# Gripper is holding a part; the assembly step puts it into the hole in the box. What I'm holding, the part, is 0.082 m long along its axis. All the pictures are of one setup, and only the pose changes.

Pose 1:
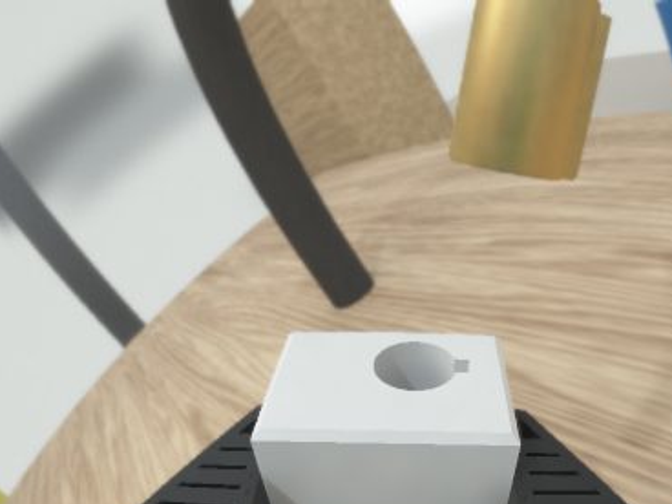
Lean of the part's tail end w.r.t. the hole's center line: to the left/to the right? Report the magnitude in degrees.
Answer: right, 4 degrees

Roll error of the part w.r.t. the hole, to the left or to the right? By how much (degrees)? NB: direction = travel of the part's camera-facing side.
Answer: right, 20 degrees

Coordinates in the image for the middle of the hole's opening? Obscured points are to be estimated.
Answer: [414, 364]

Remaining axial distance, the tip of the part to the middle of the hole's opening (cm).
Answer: 4.1 cm

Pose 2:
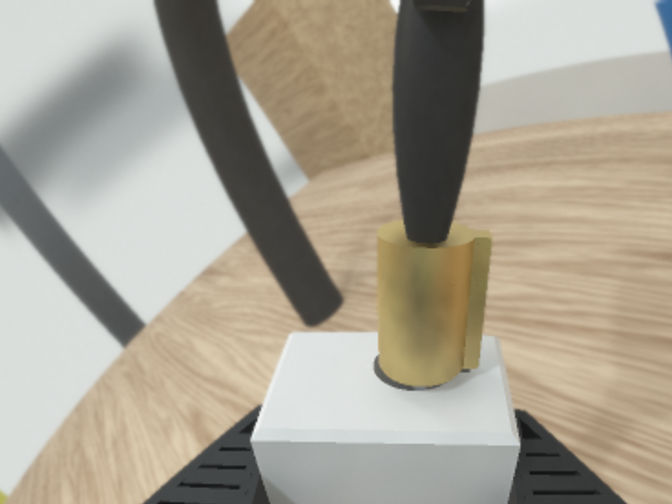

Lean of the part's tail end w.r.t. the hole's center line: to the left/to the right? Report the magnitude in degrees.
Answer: 0 degrees

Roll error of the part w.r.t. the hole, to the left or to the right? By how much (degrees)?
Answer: right, 2 degrees

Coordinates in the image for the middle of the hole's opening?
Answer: [414, 364]

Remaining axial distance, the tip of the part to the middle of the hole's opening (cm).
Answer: 0.2 cm

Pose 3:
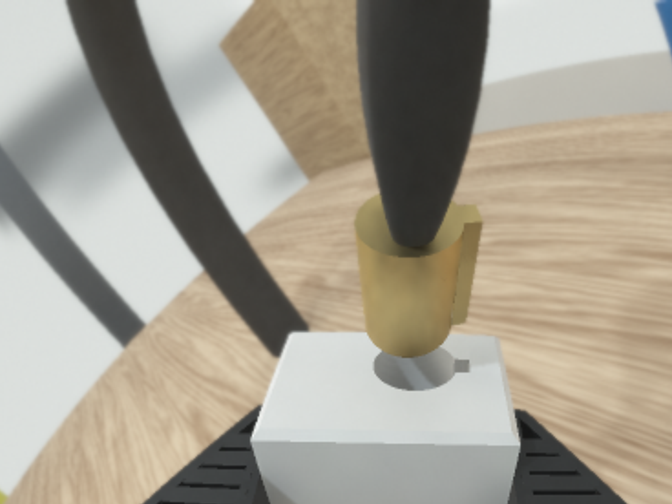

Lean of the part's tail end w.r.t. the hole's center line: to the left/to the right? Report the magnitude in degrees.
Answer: 0 degrees

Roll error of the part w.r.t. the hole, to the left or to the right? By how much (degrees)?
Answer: right, 13 degrees

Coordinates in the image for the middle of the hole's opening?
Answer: [414, 364]

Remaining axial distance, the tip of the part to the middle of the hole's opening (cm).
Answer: 0.8 cm

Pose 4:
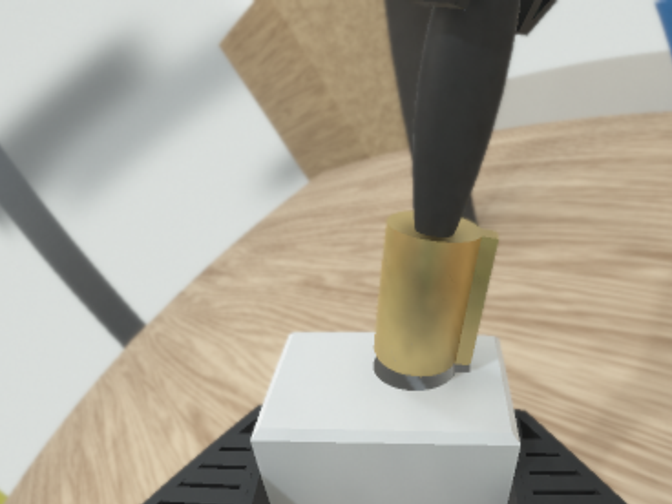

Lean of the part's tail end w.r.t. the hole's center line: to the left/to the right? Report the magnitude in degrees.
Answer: right, 6 degrees

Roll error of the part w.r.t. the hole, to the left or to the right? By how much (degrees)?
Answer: left, 2 degrees

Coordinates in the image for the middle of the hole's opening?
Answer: [414, 364]

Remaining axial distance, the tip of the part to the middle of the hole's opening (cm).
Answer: 0.3 cm

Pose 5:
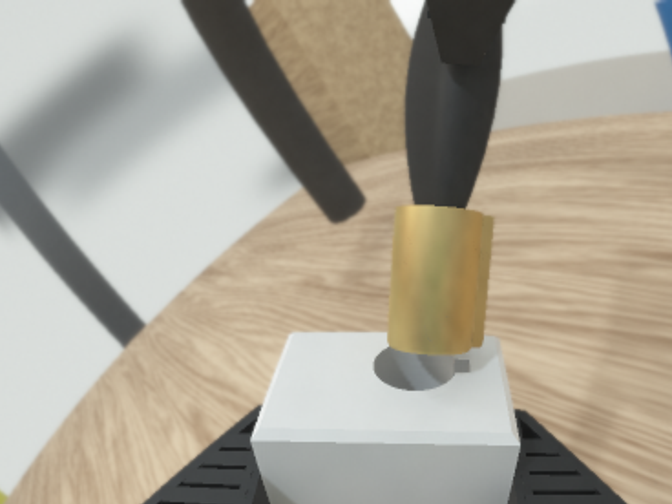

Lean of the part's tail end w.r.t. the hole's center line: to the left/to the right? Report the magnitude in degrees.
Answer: right, 1 degree

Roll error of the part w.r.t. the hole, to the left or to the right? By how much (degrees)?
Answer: right, 25 degrees

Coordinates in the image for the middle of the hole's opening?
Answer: [414, 364]

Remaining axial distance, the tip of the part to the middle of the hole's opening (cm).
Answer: 0.4 cm

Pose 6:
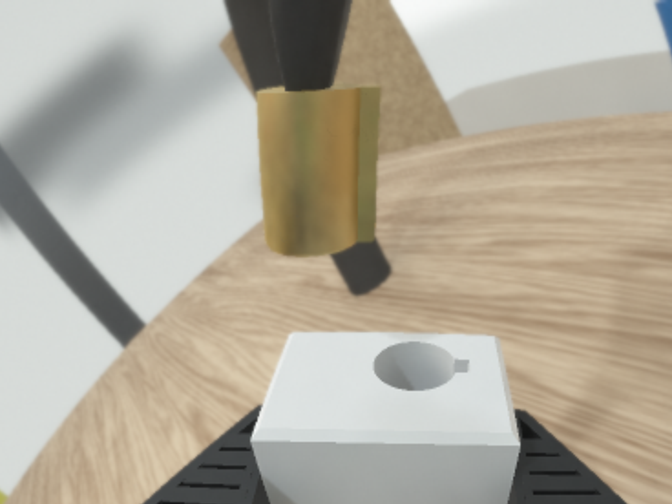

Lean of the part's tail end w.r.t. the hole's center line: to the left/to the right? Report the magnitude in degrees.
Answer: right, 1 degree

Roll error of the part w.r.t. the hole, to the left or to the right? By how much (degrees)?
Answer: right, 5 degrees

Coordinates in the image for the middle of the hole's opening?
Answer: [414, 364]

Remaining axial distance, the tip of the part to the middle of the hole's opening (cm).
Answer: 2.5 cm
